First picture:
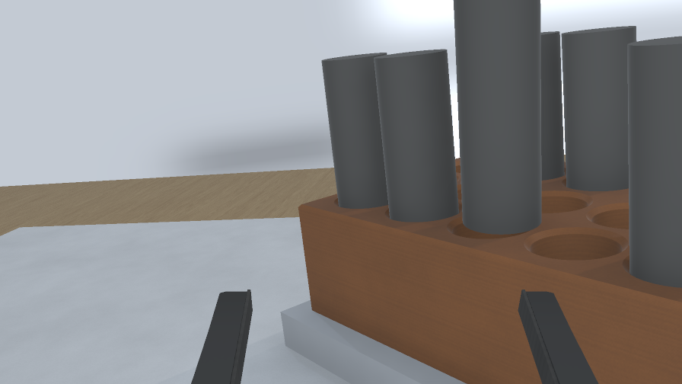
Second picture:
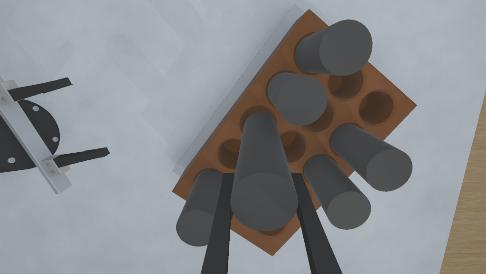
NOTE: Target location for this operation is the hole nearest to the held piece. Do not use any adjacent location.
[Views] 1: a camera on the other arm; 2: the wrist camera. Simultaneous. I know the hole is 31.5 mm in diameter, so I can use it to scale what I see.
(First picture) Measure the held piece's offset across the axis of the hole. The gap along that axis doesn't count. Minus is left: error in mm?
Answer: 4.4 mm
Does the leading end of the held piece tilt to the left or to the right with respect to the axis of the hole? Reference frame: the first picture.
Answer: left
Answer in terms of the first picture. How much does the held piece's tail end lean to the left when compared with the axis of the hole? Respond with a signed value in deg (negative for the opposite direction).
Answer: -2
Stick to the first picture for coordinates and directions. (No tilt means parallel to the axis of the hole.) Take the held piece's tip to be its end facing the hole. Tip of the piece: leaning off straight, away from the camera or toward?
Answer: Away
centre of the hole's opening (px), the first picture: (490, 224)
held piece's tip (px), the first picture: (501, 220)
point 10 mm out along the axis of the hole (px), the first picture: (489, 200)
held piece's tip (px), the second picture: (260, 128)
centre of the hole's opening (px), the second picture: (258, 124)
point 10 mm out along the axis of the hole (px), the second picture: (258, 126)
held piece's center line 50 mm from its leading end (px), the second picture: (261, 147)
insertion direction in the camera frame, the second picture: [0.00, -0.28, 0.96]
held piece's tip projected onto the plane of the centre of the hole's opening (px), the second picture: (260, 128)
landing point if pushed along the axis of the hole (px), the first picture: (501, 222)
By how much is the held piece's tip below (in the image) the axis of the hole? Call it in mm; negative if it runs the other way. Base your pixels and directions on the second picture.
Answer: 4.2
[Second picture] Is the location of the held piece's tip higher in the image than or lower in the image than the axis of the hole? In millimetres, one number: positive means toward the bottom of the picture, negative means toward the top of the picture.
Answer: 4.2
